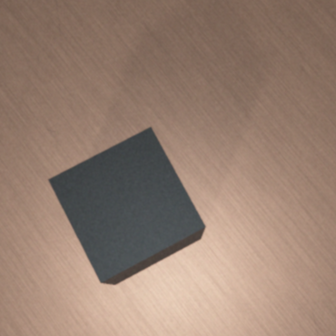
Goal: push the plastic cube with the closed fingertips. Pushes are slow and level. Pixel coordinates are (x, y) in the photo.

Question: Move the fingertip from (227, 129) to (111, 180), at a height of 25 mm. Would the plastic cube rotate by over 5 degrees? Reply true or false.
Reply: true
